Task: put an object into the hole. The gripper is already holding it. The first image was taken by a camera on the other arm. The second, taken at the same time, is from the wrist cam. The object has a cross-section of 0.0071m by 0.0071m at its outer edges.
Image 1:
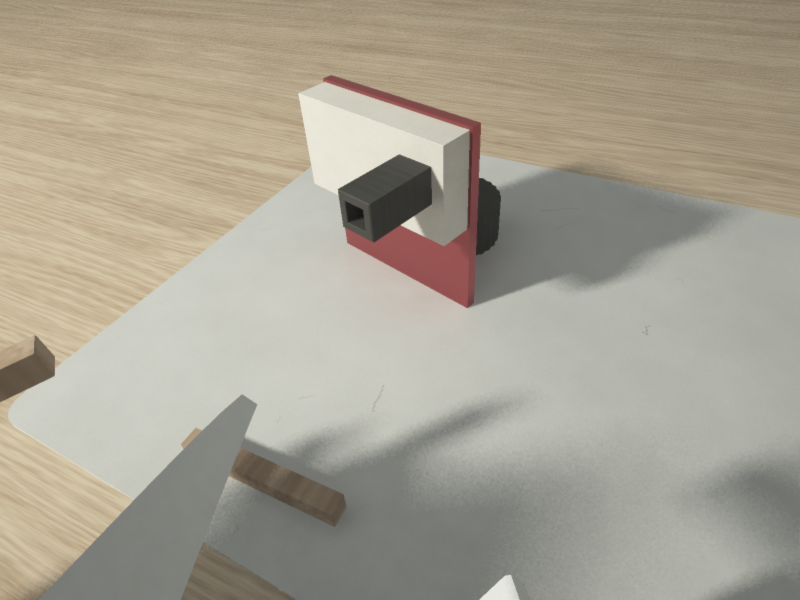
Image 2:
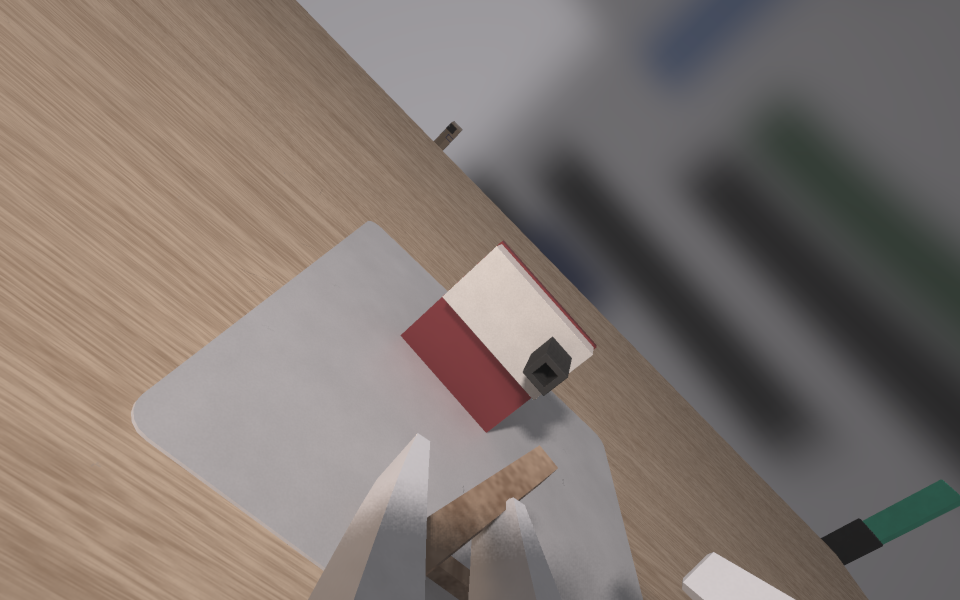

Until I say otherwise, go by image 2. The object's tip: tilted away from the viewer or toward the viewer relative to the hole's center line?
away
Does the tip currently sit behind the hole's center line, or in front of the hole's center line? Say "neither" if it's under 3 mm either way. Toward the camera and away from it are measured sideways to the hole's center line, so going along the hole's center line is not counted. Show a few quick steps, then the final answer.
Image 2: tip at (540, 464), hole at (544, 375)
Image 1: tip at (46, 354), hole at (355, 216)
Let g be the gap along the axis, d the offset away from image 2's camera, and s the offset to the right in image 2
s ≈ 6.6 mm
In image 2 it looks 21.7 mm out along the axis: 0.35 g + 0.94 d - 0.04 s = 21.7
In image 1 it looks 72.0 mm out along the axis: 0.85 g + 0.06 d - 0.53 s = 72.0
Solving: g = 89.5 mm, d = -10.0 mm
=> in front
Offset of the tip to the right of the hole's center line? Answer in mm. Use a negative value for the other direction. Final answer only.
6.6
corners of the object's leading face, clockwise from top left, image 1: (36, 334), (55, 356), (56, 375), (35, 352)
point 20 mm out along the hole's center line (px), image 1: (305, 246)
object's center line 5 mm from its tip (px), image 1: (22, 366)
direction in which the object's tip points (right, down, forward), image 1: [0.86, -0.45, 0.23]
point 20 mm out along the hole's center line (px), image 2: (539, 391)
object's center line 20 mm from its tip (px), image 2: (502, 491)
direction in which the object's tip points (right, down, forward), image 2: [0.53, -0.02, 0.85]
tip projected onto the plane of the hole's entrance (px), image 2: (565, 358)
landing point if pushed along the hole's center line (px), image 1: (350, 182)
